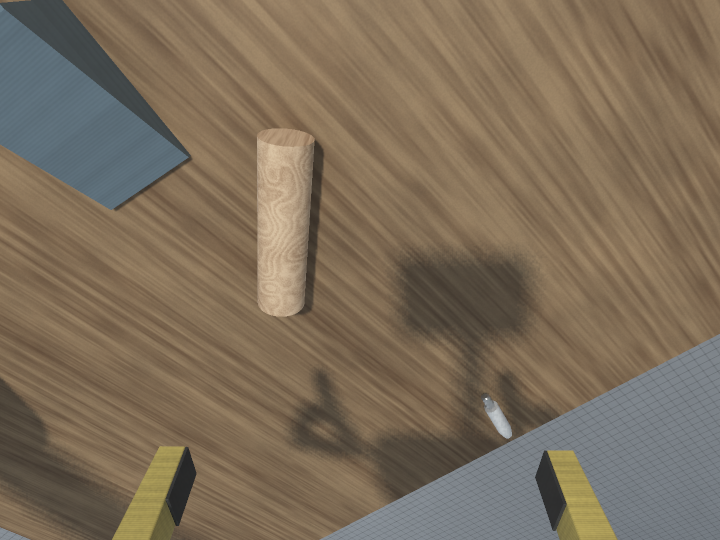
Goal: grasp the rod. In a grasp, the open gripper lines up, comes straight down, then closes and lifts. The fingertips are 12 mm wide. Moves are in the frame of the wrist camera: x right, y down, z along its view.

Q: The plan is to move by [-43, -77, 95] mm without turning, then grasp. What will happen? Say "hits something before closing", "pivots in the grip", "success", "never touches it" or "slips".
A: success

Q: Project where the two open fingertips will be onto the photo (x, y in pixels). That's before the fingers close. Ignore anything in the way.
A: [176, 224] and [377, 224]

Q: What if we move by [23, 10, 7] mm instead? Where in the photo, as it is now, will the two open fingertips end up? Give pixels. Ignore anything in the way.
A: [276, 482] and [605, 486]

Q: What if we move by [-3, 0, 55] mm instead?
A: [233, 404] and [477, 406]

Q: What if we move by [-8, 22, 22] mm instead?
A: [193, 497] and [489, 501]
